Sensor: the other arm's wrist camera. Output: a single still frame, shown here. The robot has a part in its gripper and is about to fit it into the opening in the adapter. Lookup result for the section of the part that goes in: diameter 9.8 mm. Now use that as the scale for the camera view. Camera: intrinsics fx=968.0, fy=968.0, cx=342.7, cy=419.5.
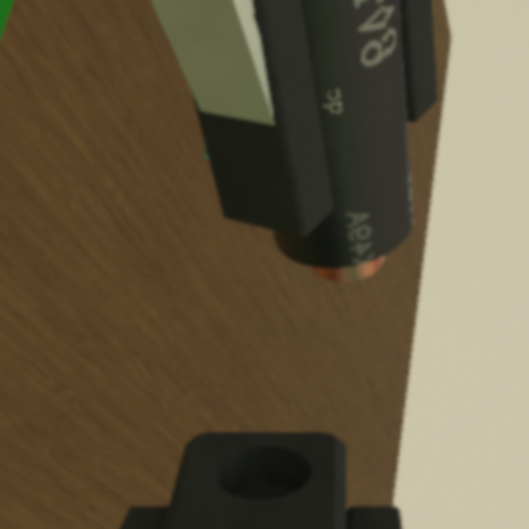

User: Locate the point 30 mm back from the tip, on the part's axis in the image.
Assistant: (314, 37)
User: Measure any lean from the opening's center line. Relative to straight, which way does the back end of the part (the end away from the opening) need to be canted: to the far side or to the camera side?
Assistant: Far side
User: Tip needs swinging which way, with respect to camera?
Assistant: Toward the camera.
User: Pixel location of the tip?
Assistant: (348, 260)
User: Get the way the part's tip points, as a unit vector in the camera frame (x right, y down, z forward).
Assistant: [0.13, 0.70, 0.70]
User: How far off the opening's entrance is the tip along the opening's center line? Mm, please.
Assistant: 14.9 mm
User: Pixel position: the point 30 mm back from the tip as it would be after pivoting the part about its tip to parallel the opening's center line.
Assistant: (348, 15)
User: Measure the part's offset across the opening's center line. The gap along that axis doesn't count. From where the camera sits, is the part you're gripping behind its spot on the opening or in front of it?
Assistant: Behind
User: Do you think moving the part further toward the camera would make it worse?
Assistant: No
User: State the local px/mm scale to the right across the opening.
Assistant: 8.8
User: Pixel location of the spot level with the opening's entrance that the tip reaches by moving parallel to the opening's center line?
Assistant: (347, 362)
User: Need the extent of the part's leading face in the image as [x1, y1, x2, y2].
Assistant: [313, 240, 383, 282]
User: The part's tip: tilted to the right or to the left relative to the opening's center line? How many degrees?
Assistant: right, 8 deg
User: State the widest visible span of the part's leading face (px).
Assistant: 70 px
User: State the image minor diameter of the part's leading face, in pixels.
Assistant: 41 px
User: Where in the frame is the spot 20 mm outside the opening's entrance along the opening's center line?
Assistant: (255, 310)
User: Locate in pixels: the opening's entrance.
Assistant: (263, 471)
